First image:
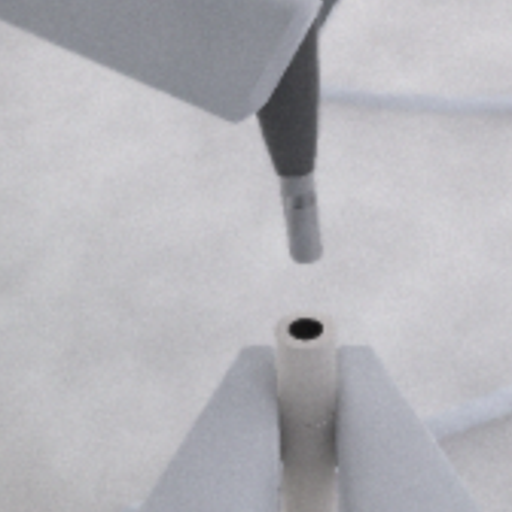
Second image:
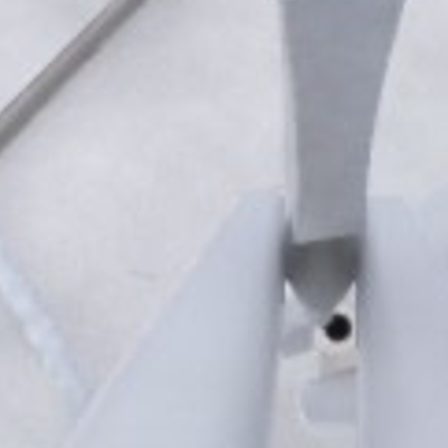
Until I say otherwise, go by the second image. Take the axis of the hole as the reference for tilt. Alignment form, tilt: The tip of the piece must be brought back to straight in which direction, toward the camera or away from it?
The tip must be brought back 5° toward the camera.
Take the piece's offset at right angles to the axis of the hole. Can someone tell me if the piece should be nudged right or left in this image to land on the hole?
It should be nudged right.
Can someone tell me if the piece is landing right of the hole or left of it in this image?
It's landing left of it.
